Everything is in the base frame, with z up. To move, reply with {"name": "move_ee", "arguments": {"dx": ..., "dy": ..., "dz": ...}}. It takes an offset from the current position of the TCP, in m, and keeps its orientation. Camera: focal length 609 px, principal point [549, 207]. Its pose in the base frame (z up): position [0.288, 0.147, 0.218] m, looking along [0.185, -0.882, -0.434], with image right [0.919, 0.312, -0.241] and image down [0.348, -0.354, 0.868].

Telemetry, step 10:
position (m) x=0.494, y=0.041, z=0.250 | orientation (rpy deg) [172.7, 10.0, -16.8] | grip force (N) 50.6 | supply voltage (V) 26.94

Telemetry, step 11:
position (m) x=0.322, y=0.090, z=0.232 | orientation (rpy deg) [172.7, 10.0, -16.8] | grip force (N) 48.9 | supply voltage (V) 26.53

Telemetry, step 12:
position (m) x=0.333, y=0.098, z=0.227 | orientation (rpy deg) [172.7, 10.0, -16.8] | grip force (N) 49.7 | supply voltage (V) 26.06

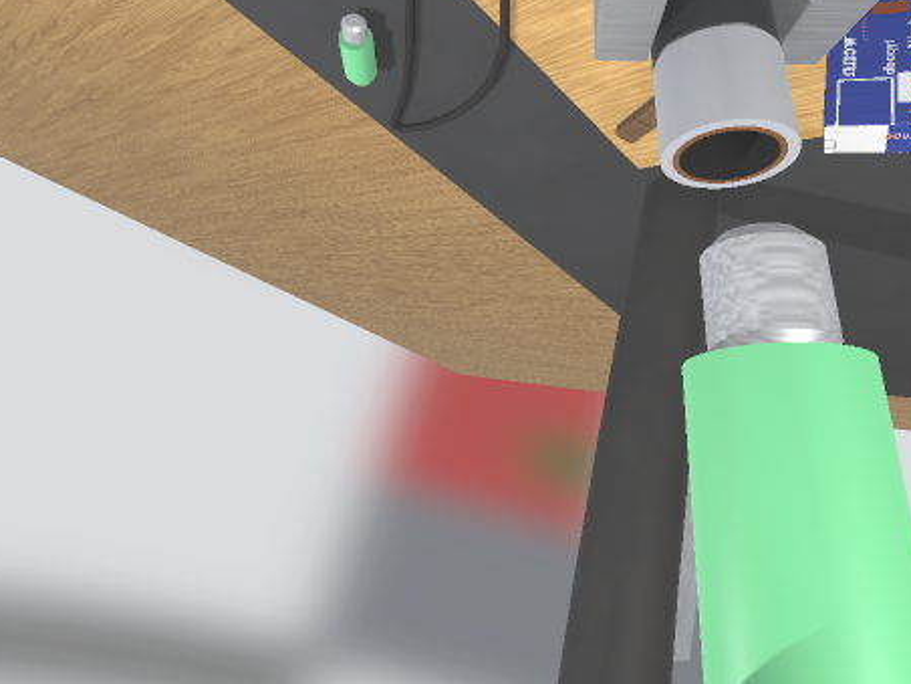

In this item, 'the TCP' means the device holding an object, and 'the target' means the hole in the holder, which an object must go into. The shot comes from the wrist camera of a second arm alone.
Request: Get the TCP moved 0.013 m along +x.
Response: {"name": "move_ee", "arguments": {"dx": 0.013, "dy": 0.000, "dz": 0.000}}

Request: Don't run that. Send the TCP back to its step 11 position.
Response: {"name": "move_ee", "arguments": {"dx": -0.011, "dy": -0.008, "dz": 0.005}}

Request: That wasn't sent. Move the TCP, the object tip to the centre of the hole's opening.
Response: {"name": "move_ee", "arguments": {"dx": 0.000, "dy": -0.009, "dz": -0.016}}
